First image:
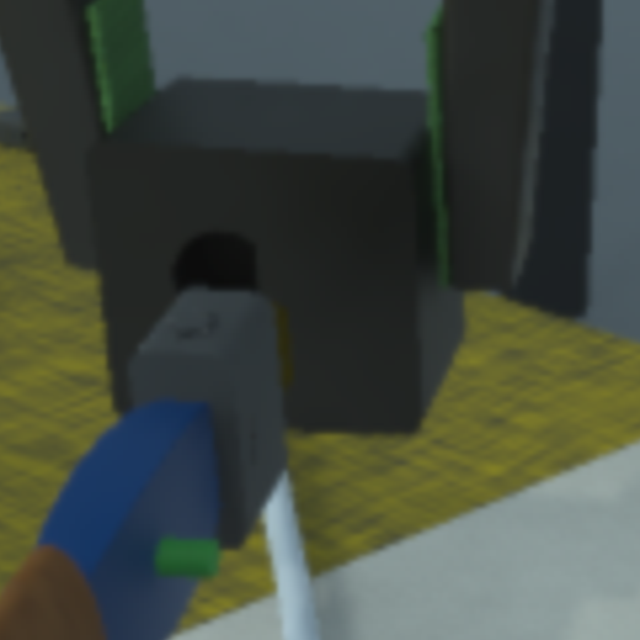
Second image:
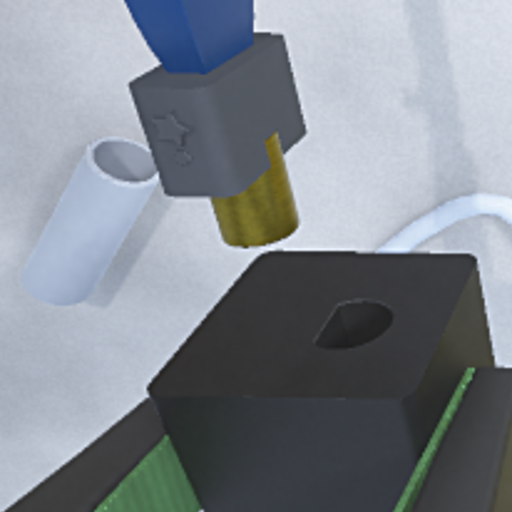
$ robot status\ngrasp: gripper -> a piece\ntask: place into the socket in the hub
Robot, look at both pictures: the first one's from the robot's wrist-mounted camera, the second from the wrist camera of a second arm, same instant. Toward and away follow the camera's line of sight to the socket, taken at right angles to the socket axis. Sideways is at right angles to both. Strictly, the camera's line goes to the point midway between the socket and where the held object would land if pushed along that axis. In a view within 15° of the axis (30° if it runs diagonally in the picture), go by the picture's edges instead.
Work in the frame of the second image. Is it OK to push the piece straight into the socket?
No. Tilt the piece's rear end 2° toward the viewer, pivoting on its leading end. Move the piece 6.2 mm to the right and 3.9 mm toward the viewer. Then push it straight in.
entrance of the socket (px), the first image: [224, 280]
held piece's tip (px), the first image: [264, 340]
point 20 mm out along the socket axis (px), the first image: [153, 365]
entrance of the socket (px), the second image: [350, 323]
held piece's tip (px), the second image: [260, 230]
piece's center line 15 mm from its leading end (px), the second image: [226, 107]
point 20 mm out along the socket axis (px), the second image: [310, 180]
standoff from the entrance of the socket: 13.3 mm
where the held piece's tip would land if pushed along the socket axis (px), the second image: [290, 321]
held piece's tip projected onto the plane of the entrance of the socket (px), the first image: [303, 286]
